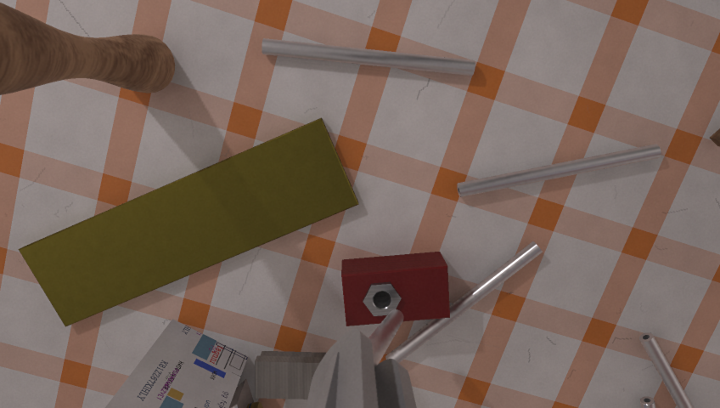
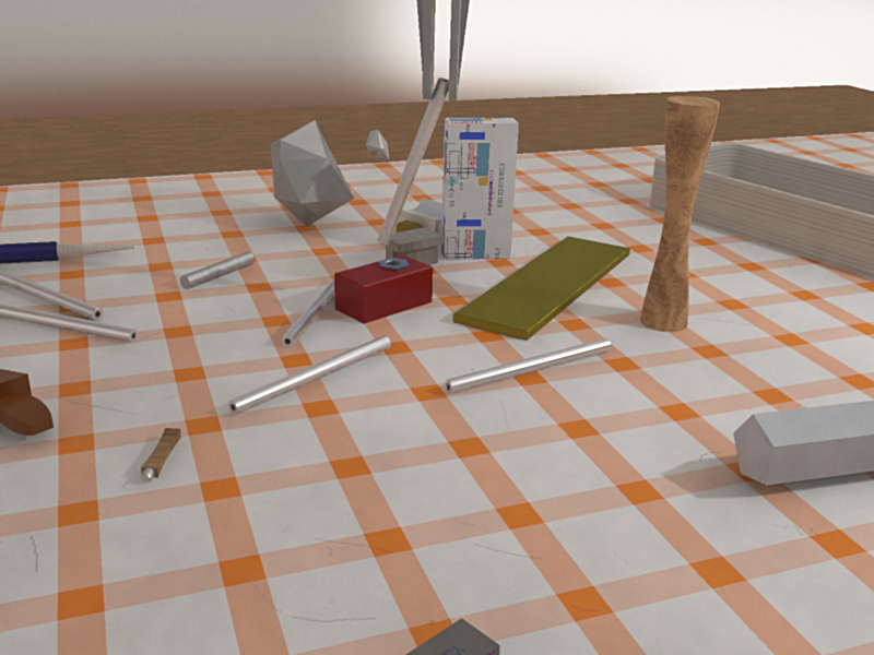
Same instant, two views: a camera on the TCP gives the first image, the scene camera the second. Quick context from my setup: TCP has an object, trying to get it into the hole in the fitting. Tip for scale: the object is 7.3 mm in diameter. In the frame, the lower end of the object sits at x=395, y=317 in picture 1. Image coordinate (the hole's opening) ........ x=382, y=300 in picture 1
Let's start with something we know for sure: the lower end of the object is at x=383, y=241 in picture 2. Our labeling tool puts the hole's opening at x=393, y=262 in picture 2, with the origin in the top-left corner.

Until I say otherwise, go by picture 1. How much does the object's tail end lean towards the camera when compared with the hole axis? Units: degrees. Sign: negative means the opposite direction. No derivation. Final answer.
19
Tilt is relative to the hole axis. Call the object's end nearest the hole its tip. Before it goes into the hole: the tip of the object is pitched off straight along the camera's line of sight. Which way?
Away from the lens
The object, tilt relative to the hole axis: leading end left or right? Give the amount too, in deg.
8 deg right
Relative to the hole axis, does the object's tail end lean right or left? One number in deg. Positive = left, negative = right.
8
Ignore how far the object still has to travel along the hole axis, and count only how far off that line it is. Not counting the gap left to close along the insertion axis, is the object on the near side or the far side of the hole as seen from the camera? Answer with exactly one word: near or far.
far
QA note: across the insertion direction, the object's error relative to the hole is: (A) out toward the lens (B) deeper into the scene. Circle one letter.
B
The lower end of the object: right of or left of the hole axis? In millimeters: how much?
5.0 mm right
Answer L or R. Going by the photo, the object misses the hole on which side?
R
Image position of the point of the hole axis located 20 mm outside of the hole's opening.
x=384, y=318
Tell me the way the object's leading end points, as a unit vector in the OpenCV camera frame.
[0.17, 0.07, 0.98]
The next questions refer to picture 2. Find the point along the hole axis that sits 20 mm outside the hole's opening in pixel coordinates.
x=394, y=230
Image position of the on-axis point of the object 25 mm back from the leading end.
x=397, y=204
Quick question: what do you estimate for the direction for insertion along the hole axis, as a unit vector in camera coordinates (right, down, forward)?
[-0.03, 0.91, 0.41]
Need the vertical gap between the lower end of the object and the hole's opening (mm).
13.2
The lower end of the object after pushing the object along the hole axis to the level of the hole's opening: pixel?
x=383, y=263
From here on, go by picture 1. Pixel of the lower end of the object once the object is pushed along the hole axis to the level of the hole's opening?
x=393, y=305
